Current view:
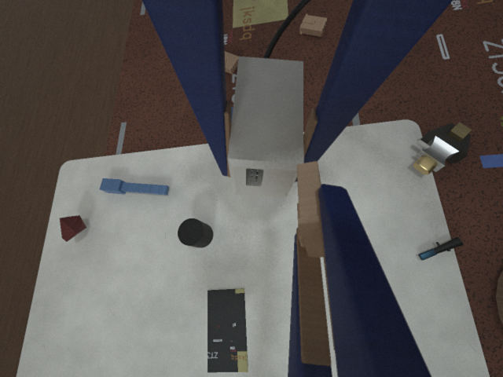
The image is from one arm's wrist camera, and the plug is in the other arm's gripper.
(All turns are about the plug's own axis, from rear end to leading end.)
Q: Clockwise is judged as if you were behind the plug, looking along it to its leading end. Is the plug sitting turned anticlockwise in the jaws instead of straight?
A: yes
